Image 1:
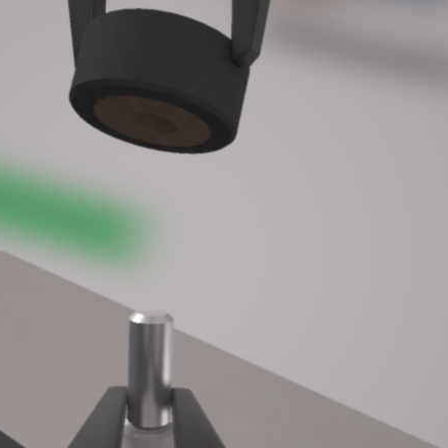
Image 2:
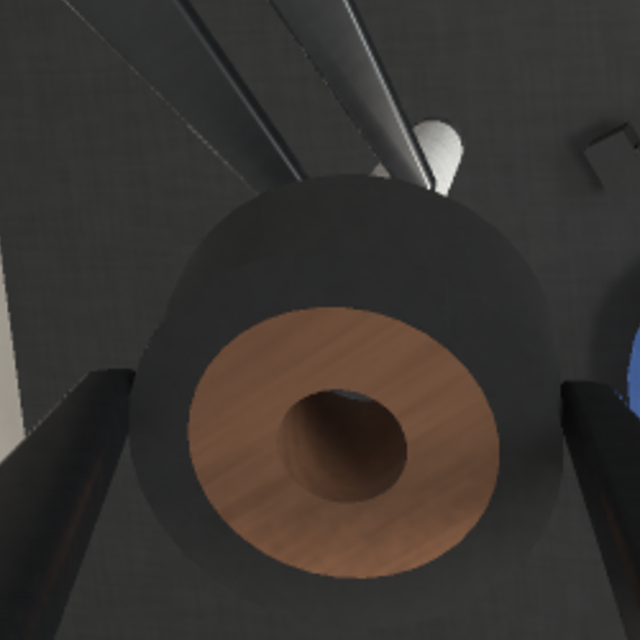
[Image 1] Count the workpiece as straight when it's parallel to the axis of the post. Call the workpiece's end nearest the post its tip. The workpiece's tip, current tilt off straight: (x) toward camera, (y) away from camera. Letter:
x
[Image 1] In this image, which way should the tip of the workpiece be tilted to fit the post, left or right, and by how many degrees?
Right, 11 degrees
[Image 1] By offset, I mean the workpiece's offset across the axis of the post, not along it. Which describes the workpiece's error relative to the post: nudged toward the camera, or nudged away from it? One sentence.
It's nudged away from the camera.
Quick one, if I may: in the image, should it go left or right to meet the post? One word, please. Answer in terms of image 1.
right
